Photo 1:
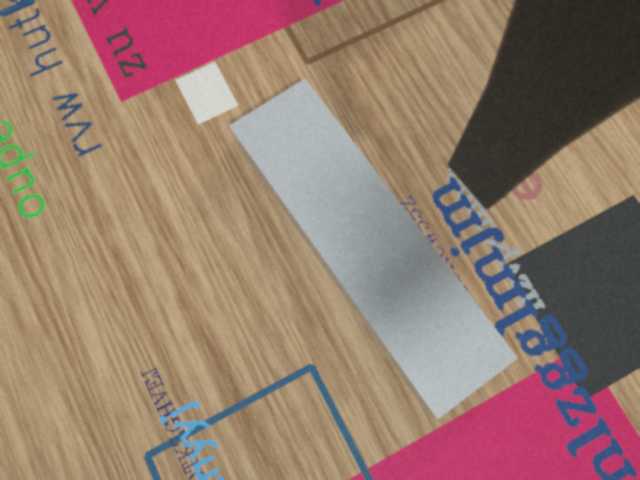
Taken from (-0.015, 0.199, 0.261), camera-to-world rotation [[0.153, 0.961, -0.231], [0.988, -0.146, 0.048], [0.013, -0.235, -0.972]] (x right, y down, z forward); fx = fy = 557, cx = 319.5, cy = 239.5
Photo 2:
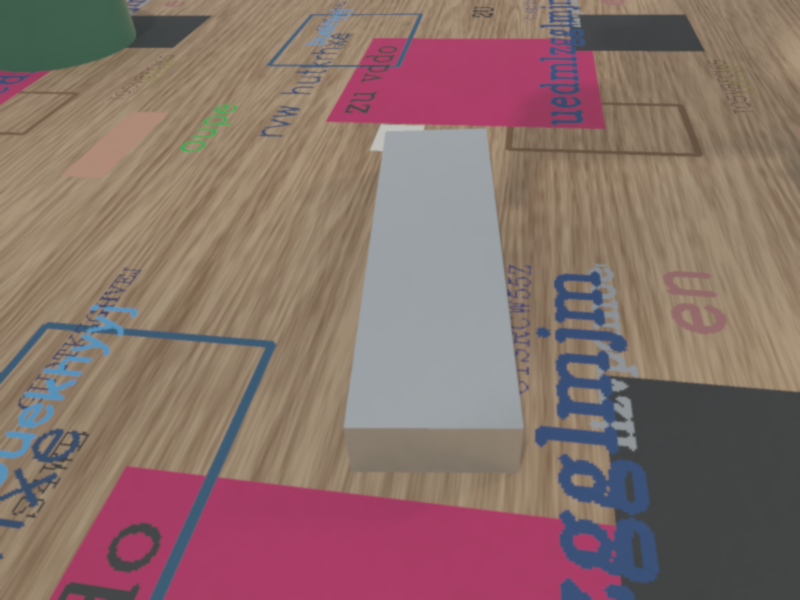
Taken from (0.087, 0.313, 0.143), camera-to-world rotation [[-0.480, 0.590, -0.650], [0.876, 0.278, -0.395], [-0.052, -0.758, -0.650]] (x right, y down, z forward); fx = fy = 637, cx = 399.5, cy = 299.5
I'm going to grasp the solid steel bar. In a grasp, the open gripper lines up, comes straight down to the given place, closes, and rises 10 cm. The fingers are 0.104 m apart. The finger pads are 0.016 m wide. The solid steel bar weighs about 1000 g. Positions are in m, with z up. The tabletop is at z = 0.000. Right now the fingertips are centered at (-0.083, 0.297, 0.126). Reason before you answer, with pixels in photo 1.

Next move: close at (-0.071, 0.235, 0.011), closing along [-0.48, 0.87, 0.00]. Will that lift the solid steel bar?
Open fingertips: (280, 307) and (455, 174)
Their height above the table: 0.011 m
Way in: clear.
The fingers overlap it by 0.007 m from their tips.
Width at the pads: 0.043 m
Once gripped, the pads press on it head-on.
Weight: about 1000 g
Center of mass: (364, 241), 0.001 m horizontally from the middle of where it's gripped
The pads can hold that.
Answer: Yes.
